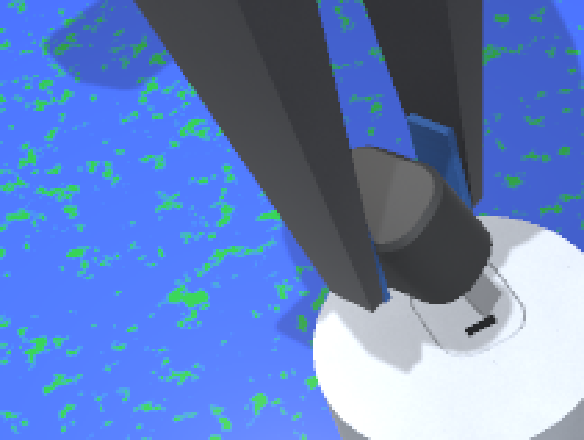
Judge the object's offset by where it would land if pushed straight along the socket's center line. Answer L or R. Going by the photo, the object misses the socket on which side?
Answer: R

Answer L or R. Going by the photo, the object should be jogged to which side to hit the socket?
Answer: L

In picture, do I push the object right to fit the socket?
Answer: No

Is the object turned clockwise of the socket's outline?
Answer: No.

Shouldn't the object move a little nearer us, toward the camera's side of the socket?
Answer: No

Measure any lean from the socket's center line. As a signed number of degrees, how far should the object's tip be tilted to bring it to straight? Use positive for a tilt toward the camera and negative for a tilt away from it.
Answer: +5°

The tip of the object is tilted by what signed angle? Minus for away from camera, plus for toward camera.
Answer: -5°

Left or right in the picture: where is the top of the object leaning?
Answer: Left

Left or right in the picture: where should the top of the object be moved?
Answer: Right
